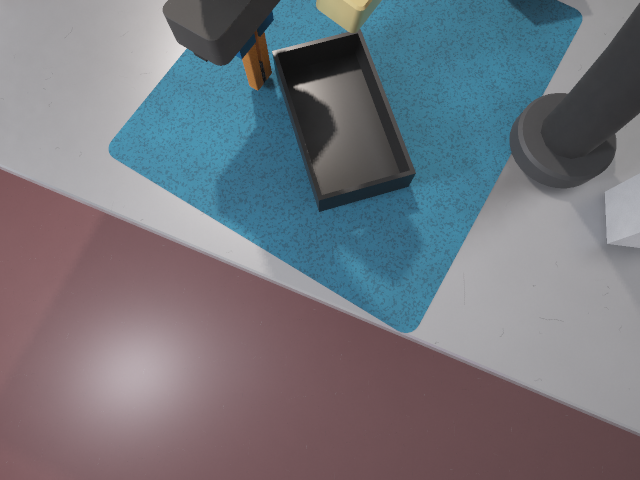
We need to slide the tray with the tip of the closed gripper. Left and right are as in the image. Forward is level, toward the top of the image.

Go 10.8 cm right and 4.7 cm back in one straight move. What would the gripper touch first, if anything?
The tray
